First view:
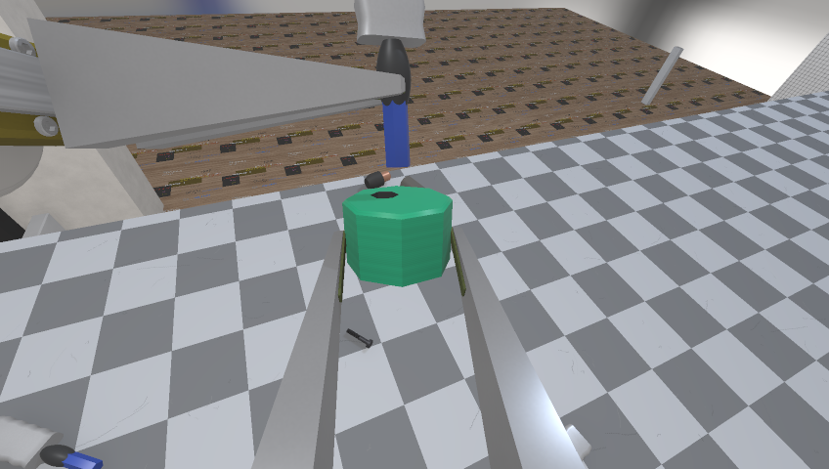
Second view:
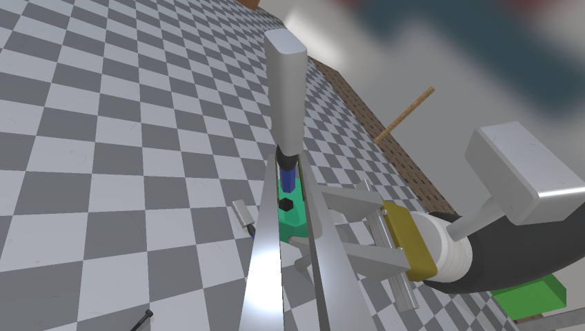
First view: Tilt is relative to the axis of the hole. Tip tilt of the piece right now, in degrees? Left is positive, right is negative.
-2°
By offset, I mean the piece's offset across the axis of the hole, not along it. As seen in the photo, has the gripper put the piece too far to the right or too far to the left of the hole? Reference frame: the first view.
It has put it too far to the right.
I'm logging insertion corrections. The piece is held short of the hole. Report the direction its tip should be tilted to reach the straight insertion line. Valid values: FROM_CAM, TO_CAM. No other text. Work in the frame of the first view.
FROM_CAM
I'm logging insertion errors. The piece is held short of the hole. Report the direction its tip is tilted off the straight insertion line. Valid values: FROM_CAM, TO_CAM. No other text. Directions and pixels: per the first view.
TO_CAM
